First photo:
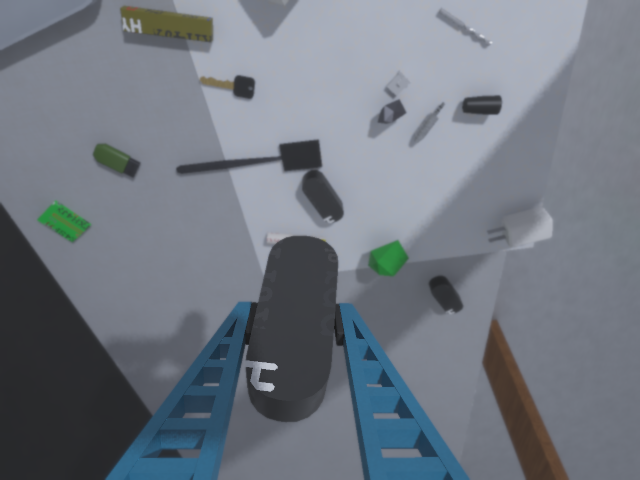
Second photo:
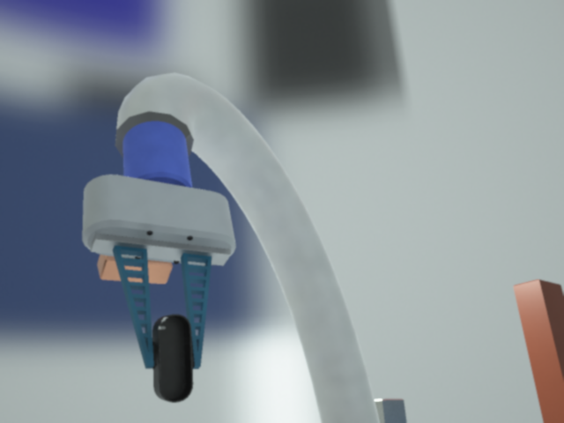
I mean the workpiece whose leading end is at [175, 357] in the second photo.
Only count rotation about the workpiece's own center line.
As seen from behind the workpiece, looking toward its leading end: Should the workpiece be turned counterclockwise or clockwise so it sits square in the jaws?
counterclockwise

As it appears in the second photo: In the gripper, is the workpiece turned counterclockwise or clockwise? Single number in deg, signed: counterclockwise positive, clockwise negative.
5.9

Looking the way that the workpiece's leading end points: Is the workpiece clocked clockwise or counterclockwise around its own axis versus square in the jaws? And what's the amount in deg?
clockwise, 5.9 degrees

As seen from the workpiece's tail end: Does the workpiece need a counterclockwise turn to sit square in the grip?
yes
